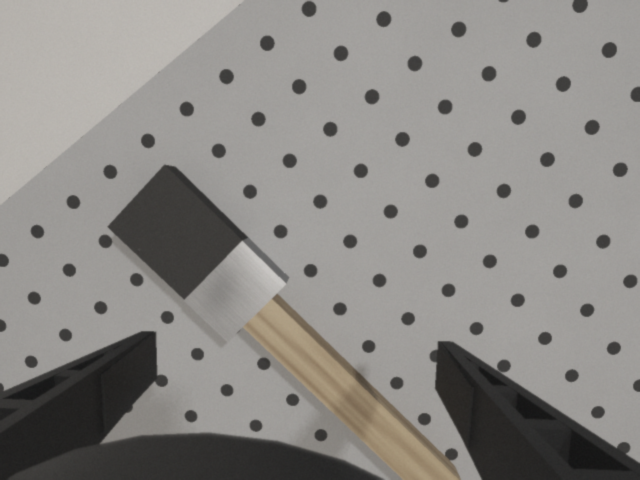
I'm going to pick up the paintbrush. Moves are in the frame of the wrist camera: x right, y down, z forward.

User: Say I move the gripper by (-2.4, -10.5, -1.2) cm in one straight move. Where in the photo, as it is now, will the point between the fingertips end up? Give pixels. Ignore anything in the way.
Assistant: (213, 26)

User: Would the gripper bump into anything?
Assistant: No

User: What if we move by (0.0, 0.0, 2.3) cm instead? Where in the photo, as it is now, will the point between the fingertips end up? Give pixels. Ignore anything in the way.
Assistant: (299, 341)

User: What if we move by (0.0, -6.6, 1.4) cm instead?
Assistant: (297, 170)
